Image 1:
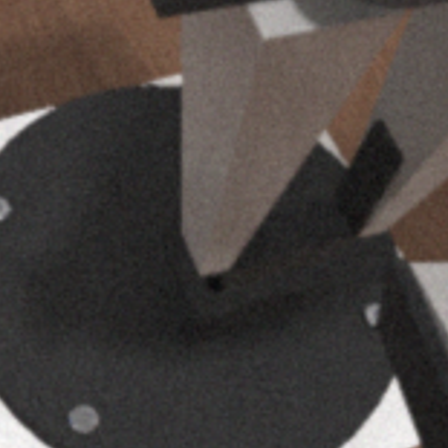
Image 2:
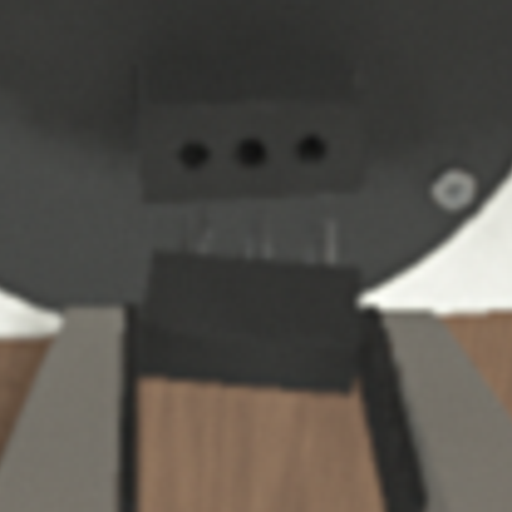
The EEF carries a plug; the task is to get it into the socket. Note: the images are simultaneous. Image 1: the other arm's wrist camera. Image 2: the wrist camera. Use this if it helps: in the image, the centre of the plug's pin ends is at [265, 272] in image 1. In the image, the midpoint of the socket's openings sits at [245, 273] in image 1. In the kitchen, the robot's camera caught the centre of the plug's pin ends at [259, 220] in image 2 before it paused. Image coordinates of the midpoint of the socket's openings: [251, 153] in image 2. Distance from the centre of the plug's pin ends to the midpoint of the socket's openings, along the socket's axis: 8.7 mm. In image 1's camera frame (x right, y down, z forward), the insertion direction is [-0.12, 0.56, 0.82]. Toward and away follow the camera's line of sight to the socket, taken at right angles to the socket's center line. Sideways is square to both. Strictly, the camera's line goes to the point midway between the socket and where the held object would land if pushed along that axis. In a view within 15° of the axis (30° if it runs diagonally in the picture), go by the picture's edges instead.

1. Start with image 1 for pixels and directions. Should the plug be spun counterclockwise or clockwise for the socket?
Counterclockwise

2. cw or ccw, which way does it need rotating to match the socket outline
ccw

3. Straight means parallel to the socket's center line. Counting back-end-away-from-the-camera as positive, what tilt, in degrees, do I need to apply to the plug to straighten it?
10 degrees

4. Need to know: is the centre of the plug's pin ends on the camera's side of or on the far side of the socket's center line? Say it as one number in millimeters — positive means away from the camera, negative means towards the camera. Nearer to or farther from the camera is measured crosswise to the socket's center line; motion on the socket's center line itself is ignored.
-3.0
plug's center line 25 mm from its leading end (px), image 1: [287, 232]
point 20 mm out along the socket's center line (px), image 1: [267, 229]
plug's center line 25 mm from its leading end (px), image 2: [248, 363]
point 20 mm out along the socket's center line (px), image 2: [264, 238]
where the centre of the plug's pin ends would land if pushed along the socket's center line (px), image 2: [254, 185]
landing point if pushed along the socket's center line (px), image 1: [256, 290]

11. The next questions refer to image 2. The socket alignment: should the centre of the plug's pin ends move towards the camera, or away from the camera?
towards

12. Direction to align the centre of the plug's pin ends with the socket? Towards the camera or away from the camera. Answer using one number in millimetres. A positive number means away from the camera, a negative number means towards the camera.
-4.9
